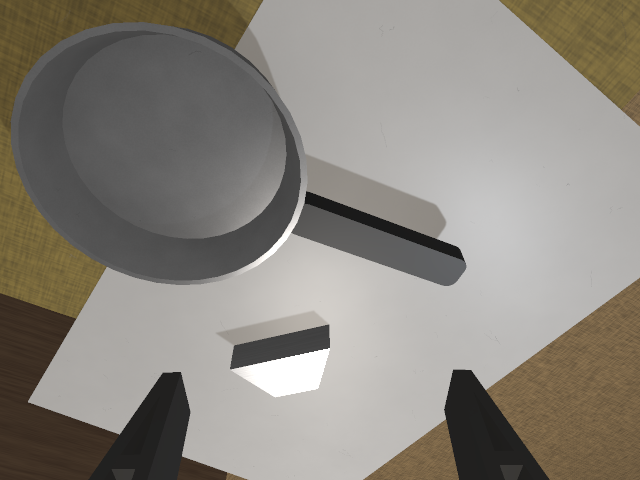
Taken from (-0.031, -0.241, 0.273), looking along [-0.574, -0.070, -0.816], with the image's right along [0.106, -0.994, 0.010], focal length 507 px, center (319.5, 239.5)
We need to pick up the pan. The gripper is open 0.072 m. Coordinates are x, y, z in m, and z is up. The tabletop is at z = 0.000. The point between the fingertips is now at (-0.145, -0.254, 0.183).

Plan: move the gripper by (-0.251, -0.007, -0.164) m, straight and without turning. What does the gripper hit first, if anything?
Nothing

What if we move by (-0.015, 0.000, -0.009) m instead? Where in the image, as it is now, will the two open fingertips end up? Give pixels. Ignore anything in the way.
(194, 399) and (429, 396)

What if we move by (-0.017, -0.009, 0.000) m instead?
(220, 431) and (464, 428)

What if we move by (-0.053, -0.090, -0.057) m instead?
(425, 374) and (589, 373)

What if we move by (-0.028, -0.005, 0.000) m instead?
(207, 451) and (442, 449)

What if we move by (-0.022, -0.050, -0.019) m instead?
(351, 396) and (564, 394)
